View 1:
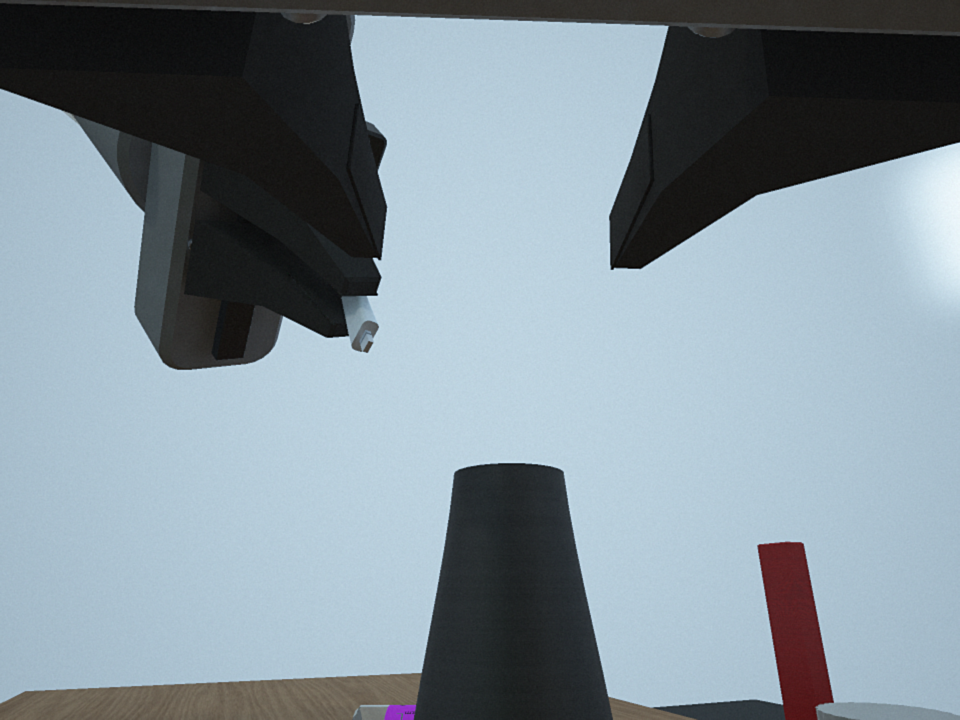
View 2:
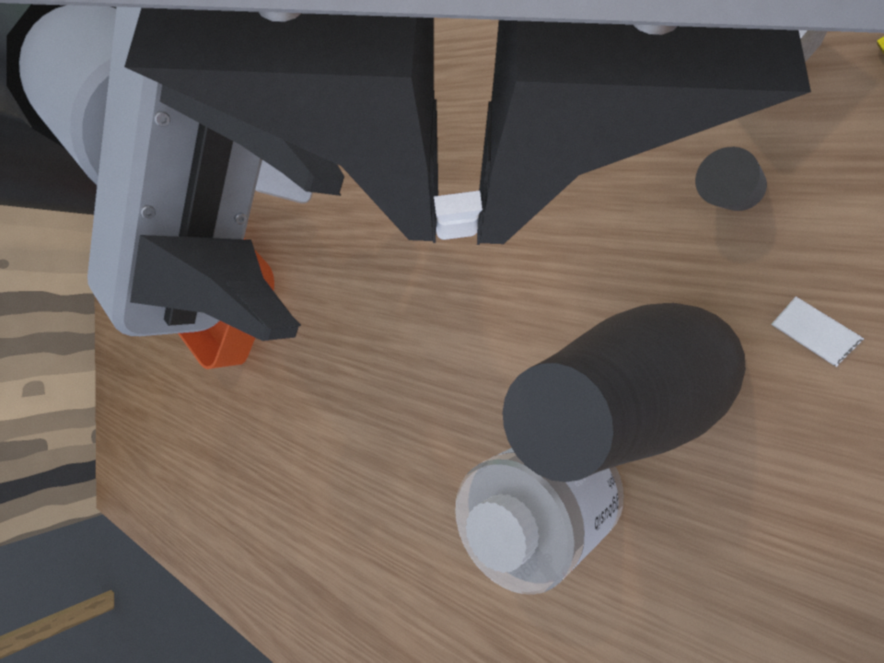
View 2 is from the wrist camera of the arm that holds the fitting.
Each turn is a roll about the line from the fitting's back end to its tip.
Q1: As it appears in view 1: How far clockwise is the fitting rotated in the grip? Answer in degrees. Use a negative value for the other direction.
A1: 10
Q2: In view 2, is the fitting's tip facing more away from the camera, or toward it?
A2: Away
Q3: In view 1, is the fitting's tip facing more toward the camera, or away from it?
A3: Toward
